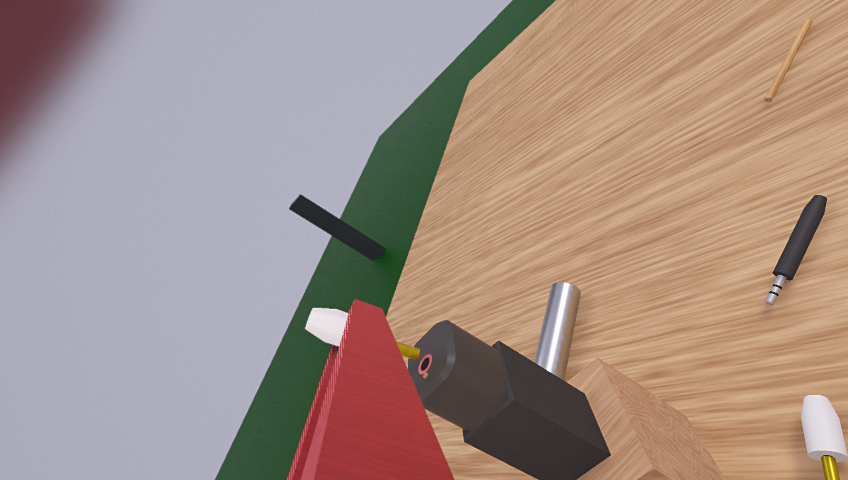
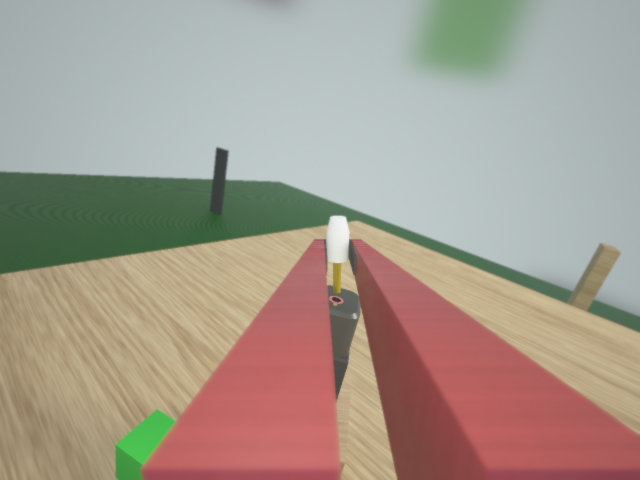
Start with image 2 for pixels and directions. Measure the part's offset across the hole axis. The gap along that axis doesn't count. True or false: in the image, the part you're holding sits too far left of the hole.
True

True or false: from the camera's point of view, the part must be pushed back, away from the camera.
False

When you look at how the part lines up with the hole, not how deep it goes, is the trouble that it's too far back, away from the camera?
Yes

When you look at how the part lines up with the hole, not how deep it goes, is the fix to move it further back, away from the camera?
No

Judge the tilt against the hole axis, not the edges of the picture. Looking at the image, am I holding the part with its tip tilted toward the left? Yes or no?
No
